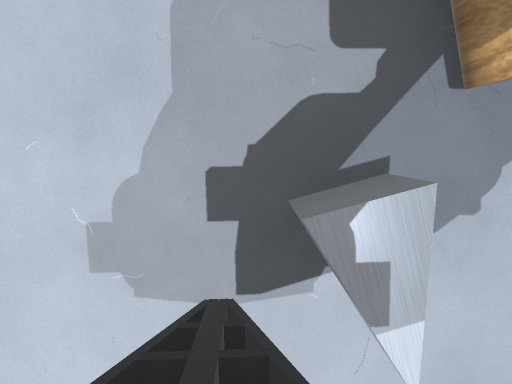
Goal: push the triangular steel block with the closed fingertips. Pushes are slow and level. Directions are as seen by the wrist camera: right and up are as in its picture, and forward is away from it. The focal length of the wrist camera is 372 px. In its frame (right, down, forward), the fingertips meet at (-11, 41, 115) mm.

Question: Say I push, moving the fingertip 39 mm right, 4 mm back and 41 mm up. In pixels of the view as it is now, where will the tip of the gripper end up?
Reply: (347, 191)

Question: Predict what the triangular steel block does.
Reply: It slides, and turns clockwise by about 45° (seen from above).

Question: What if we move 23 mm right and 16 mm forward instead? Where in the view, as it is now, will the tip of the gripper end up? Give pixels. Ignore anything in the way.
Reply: (288, 307)

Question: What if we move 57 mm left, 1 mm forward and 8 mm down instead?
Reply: (37, 349)

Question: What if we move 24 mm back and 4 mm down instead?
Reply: (210, 374)

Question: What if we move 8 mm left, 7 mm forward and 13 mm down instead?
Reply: (197, 354)
